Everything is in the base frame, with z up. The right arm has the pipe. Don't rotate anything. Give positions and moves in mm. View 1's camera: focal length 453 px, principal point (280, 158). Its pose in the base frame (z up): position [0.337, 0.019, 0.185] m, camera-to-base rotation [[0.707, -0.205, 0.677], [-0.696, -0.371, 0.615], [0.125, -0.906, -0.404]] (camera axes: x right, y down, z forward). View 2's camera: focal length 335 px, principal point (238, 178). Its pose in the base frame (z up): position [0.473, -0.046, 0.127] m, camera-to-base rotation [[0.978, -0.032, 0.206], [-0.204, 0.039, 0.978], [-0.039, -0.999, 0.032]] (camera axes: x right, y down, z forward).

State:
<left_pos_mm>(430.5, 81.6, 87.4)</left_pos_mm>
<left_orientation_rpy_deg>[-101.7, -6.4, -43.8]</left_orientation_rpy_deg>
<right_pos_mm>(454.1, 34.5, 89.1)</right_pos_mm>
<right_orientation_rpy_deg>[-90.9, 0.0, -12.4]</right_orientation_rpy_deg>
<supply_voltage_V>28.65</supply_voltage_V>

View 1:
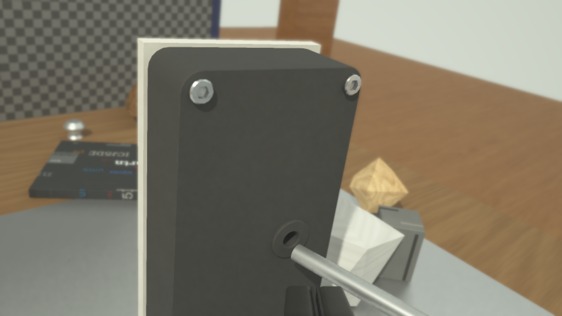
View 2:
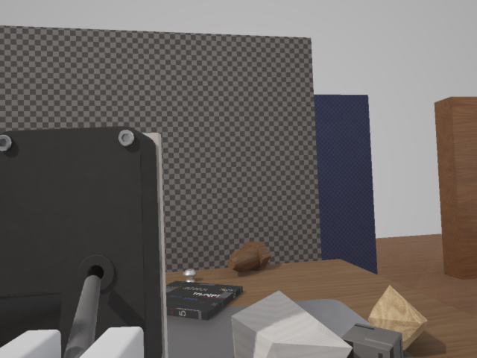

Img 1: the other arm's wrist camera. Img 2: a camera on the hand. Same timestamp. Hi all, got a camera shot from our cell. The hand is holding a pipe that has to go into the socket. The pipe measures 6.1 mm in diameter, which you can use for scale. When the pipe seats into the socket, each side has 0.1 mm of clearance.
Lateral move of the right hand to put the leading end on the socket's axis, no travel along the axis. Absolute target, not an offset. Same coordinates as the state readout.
(454.0, 34.5, 92.0)
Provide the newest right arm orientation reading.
[-90.9, 0.0, -12.4]
